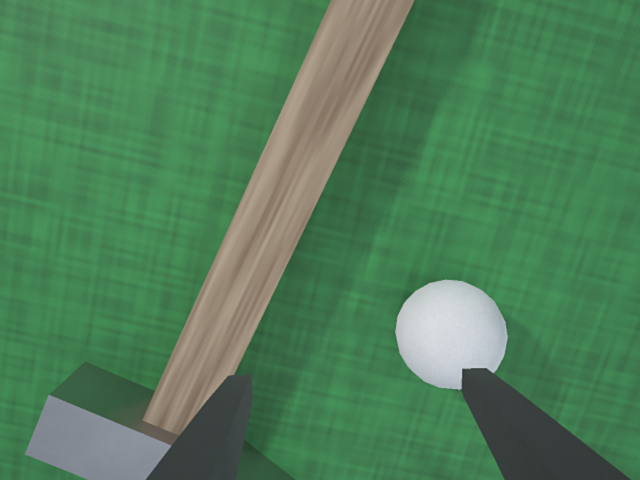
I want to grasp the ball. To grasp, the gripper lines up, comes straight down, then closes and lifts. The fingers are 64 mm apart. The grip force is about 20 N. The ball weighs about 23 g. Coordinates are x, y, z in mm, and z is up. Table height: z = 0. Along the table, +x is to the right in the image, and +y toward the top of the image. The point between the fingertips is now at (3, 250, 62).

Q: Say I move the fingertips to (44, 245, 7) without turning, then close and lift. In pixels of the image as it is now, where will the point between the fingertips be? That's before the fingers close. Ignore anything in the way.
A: (443, 328)

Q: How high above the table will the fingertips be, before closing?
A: 7 mm

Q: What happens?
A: It's held firmly, and lifts cleanly.
